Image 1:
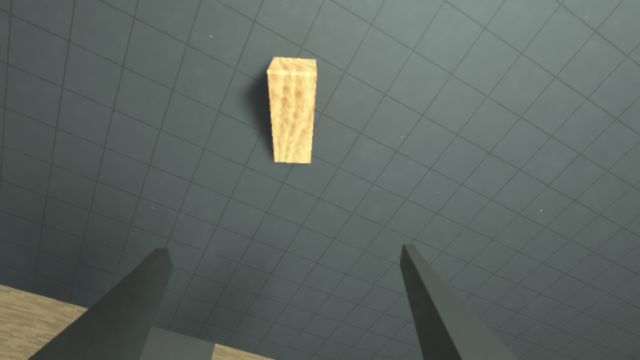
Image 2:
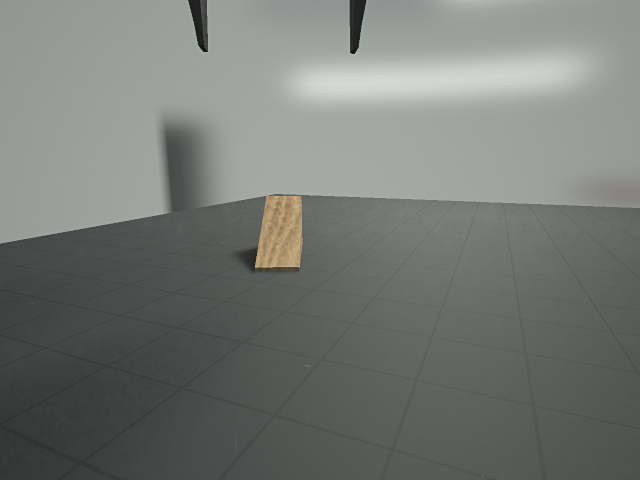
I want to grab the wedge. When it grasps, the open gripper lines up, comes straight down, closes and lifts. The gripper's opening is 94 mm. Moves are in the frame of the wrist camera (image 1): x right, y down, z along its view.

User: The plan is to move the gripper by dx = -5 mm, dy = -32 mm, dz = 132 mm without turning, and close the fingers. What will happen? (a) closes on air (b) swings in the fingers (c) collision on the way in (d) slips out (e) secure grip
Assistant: a

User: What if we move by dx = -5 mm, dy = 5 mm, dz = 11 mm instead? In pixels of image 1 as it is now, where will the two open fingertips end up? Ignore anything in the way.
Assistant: (170, 263) and (384, 259)

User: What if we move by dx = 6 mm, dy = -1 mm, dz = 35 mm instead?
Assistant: (213, 239) and (395, 236)
